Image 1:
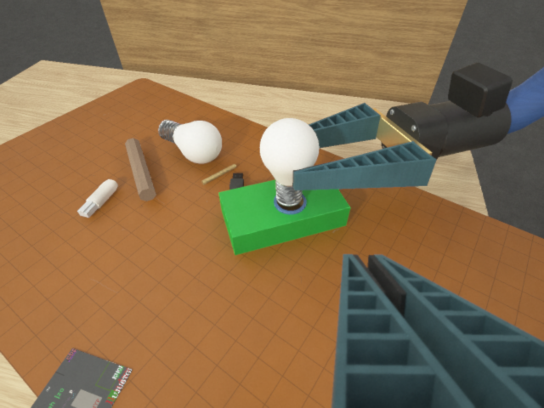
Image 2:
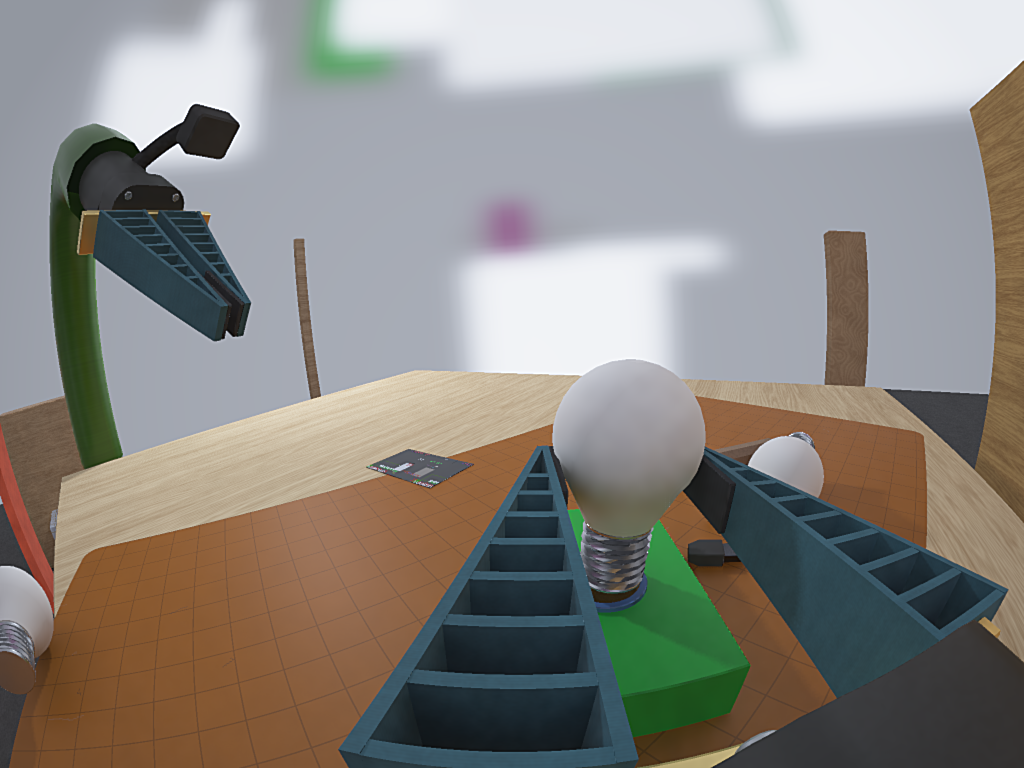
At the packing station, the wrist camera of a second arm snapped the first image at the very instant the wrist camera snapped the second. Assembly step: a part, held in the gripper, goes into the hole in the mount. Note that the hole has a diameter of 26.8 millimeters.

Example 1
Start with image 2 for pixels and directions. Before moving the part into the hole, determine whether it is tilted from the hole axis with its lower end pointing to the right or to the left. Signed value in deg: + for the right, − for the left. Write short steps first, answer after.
Lower end at [610, 574]
50 mm back along its center line: [626, 456]
If it were straight, that would be at [613, 456]
The difference has a component of 13.7 px to the right
At about 2.94 px/mm, that's 13.7 / 2.94 = 4.7 mm
Its rear end leans asin(4.7 / 50) = 5° that way, so its lower end points to the left
Answer: -5
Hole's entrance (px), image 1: [290, 200]
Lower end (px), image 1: [289, 198]
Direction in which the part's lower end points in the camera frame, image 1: [0.03, 0.75, 0.66]
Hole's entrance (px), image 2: [606, 580]
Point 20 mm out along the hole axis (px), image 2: [607, 538]
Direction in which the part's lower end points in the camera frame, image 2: [-0.02, 0.98, 0.20]
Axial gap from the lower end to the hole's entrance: 2.3 mm
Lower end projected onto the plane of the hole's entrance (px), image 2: [610, 579]
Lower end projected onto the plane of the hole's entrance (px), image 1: [288, 199]
